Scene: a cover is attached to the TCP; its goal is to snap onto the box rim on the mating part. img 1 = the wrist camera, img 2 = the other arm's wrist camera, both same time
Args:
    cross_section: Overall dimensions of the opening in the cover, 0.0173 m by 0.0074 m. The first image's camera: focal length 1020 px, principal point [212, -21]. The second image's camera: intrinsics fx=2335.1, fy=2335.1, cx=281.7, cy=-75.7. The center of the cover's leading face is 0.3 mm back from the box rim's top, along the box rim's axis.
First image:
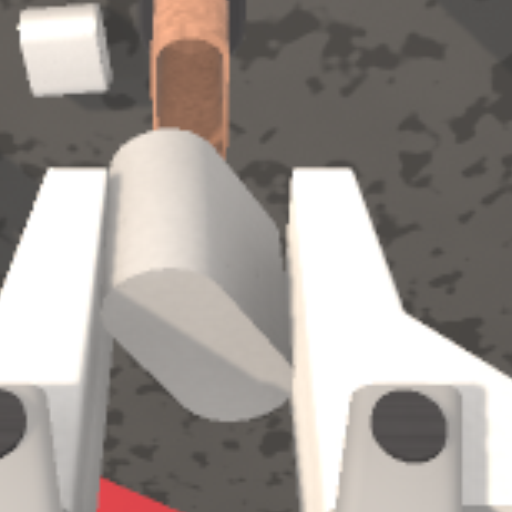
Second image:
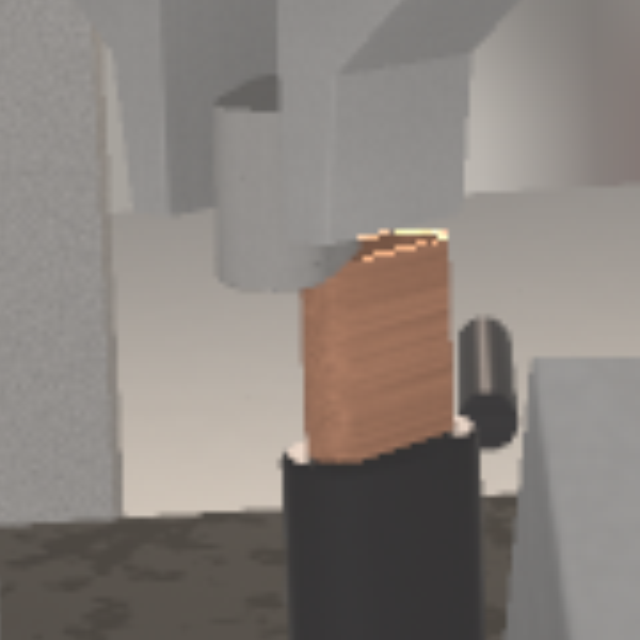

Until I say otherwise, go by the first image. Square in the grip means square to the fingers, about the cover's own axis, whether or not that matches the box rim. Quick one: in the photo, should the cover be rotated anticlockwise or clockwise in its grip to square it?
It should be rotated clockwise in its grip.

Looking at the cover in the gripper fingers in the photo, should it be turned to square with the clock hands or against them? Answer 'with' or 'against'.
with

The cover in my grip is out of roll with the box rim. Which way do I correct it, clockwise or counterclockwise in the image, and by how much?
Clockwise, by 31.7°.

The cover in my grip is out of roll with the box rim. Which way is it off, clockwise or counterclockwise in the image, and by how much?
Counterclockwise, by 31.7°.

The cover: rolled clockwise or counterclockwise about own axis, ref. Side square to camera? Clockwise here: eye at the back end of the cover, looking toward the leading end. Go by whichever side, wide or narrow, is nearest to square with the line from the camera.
counterclockwise

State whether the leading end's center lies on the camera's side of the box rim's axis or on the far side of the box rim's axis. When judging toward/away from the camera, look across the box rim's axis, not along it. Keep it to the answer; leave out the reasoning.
far side

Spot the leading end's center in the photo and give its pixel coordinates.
[197, 204]

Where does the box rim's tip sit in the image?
[190, 107]

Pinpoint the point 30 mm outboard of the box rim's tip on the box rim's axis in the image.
[186, 433]

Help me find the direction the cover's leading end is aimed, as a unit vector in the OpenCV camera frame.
[-0.03, -0.54, 0.84]

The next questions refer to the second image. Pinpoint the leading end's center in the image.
[290, 264]

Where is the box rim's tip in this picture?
[374, 245]

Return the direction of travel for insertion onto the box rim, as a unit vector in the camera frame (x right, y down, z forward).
[0.04, 1.00, 0.08]

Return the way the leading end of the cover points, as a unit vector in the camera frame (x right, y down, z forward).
[0.02, 1.00, 0.10]

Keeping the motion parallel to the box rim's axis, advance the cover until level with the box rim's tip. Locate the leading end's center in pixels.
[290, 268]

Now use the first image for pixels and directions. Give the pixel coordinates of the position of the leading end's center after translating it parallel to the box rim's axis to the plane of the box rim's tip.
[197, 201]

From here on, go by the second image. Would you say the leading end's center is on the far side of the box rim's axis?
no

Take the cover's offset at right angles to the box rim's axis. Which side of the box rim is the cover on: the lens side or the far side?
the lens side

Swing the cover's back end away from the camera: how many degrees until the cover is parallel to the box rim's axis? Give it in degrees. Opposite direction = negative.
1.0
